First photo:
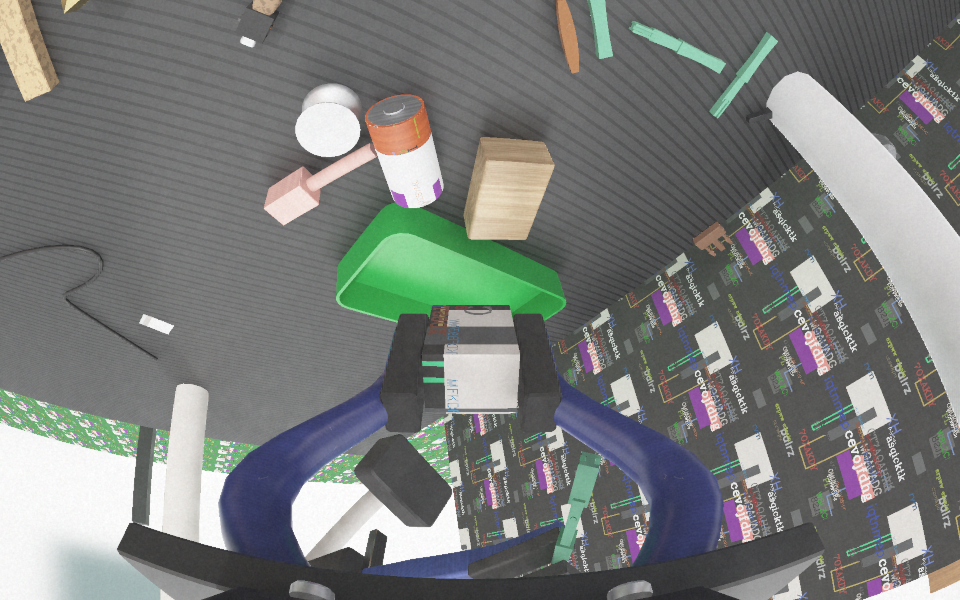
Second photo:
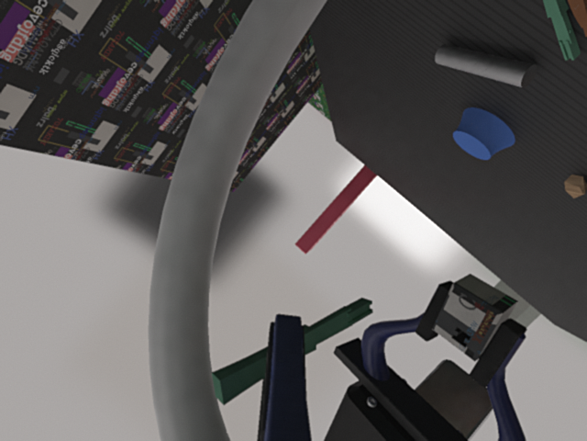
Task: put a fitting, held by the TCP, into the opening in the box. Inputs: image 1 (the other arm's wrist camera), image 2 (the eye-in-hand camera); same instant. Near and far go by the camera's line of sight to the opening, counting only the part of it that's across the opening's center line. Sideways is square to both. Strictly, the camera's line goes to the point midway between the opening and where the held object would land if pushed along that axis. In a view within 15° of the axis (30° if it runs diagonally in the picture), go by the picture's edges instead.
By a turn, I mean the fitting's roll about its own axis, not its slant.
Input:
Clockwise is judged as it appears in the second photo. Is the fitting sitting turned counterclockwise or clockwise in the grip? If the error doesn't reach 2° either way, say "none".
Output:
Counterclockwise

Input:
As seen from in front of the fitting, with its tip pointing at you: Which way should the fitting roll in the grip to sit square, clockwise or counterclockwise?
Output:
Counterclockwise

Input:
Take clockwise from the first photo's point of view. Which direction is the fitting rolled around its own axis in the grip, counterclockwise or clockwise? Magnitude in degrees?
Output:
Clockwise, 22°

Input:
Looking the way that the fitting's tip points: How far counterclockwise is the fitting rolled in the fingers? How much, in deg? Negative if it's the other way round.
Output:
+22
